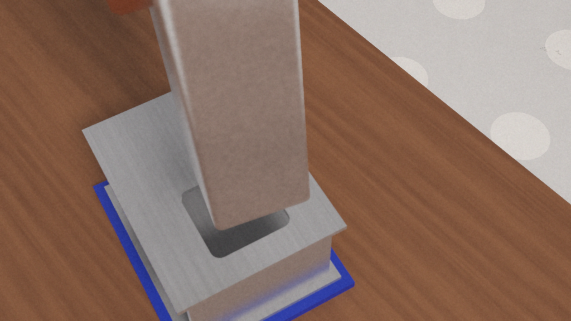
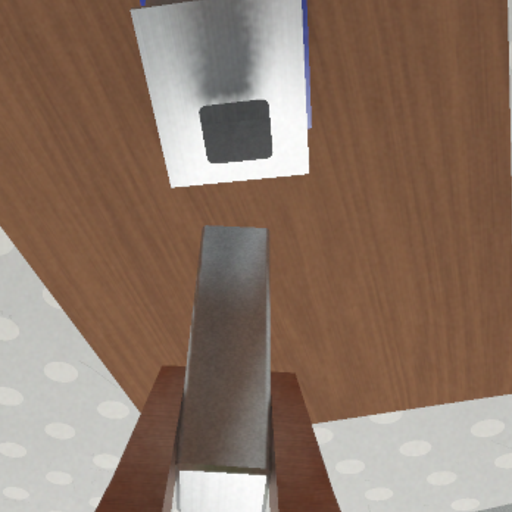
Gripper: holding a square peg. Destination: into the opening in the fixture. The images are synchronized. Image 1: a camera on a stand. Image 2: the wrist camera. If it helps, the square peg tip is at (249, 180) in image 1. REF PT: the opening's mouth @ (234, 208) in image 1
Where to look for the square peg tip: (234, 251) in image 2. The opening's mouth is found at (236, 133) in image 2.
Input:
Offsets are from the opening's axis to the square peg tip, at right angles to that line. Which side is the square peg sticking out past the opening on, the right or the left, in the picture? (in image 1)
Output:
right
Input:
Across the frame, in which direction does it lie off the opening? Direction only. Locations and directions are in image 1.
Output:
right
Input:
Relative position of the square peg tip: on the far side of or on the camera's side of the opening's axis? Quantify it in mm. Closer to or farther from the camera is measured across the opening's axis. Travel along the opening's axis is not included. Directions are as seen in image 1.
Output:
18.0 mm to the camera's side
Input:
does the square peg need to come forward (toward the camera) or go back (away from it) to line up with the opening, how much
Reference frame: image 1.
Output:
back, 18.0 mm
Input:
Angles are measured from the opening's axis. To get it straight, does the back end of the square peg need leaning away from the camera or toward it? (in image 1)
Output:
Toward the camera
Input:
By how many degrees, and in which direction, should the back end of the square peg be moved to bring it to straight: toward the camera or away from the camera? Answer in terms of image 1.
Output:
3°, toward the camera
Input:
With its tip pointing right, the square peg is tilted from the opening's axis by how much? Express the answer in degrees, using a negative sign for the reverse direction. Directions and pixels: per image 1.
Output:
2
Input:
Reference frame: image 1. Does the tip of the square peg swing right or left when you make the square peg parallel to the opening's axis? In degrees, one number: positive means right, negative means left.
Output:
-2
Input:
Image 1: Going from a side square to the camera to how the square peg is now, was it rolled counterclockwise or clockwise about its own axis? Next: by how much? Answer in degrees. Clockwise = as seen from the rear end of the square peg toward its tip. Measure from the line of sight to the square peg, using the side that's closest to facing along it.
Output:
11° counterclockwise
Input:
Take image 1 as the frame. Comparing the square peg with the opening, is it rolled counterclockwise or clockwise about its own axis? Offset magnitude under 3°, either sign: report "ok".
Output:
Clockwise
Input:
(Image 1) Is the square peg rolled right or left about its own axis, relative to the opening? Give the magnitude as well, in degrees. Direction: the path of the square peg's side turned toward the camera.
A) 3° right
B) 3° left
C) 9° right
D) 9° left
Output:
D
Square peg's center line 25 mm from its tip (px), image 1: (237, 109)
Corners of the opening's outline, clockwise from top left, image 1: (177, 194), (252, 159), (293, 222), (215, 261)
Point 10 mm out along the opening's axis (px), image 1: (232, 190)
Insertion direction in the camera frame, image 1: [0.01, 0.56, 0.83]
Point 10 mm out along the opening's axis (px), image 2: (236, 149)
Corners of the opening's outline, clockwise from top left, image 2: (197, 106), (268, 98), (273, 158), (207, 165)
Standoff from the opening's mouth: 42.3 mm
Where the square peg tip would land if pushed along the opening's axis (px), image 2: (235, 175)
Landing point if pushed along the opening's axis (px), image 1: (257, 262)
